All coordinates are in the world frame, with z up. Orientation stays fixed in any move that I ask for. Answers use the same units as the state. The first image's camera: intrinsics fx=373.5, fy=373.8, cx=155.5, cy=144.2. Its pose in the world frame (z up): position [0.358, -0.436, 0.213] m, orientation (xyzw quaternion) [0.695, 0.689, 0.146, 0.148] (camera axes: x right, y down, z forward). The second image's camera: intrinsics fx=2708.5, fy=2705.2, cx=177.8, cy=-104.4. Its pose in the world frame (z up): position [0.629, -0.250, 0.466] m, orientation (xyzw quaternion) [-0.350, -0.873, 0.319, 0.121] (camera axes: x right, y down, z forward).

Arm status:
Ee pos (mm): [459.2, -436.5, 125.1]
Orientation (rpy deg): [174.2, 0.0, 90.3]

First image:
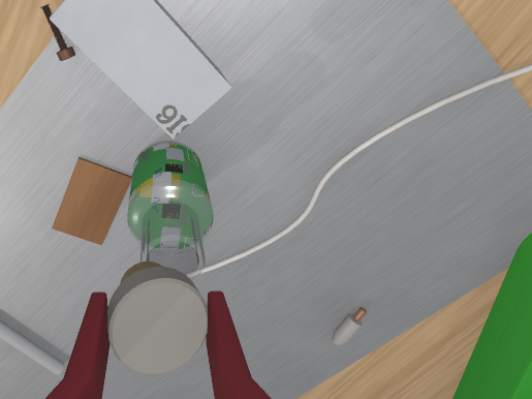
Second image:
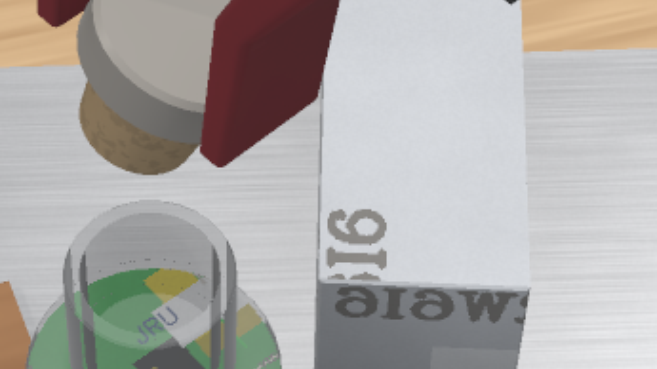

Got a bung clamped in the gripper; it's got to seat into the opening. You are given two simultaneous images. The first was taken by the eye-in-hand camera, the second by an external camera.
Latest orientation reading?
[174.2, 0.0, 90.3]
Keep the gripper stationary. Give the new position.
[459.2, -436.5, 125.1]
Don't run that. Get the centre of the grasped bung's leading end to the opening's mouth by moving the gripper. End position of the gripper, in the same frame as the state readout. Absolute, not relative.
[467.5, -425.3, 102.5]
